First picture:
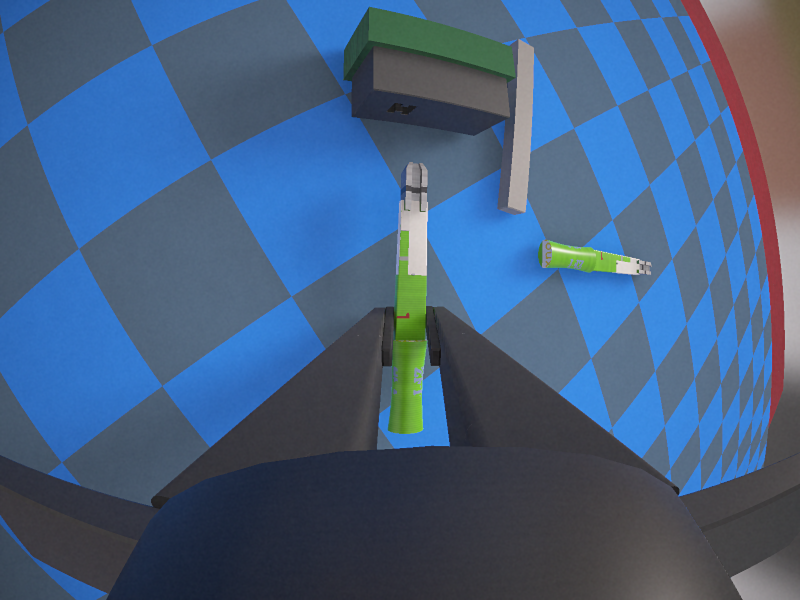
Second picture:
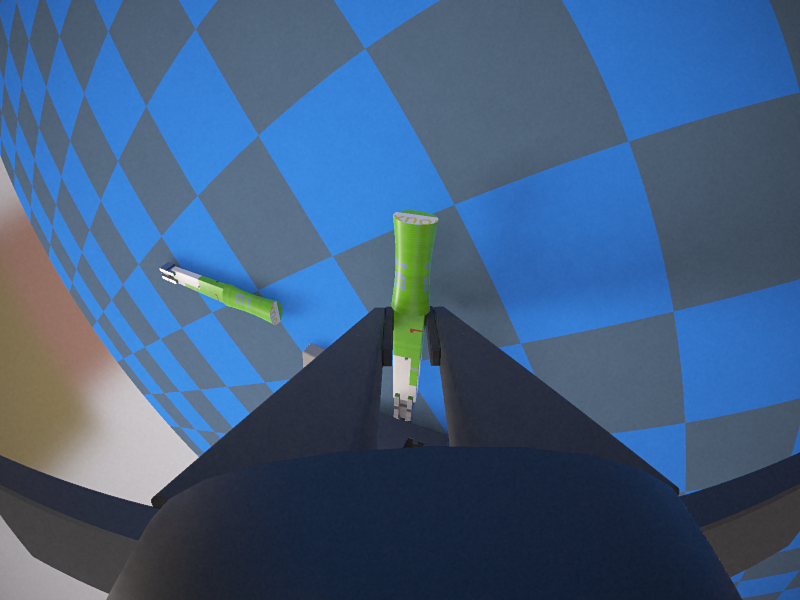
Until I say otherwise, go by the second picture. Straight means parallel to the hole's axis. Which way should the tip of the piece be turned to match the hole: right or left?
Right
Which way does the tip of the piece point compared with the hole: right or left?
Left
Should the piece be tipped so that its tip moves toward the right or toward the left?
Its tip should move toward the right.
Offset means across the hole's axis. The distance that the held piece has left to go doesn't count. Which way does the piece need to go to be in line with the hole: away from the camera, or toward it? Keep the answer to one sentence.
It needs to go toward the camera.
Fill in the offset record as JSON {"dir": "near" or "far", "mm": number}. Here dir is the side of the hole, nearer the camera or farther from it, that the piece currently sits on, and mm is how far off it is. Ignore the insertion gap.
{"dir": "far", "mm": 2.9}
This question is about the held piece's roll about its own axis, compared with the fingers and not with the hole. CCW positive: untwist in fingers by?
+15°
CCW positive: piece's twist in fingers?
-15°
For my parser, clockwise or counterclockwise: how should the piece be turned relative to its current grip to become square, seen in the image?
counterclockwise
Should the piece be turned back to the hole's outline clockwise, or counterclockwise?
clockwise
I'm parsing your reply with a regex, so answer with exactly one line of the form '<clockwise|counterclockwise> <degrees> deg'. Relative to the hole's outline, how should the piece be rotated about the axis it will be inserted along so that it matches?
clockwise 9 deg
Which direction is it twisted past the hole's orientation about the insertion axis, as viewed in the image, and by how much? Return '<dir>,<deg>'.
counterclockwise,9
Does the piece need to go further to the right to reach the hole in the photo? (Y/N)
Y
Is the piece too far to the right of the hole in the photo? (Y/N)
N
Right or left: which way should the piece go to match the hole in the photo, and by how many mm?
Right, 3.4 mm
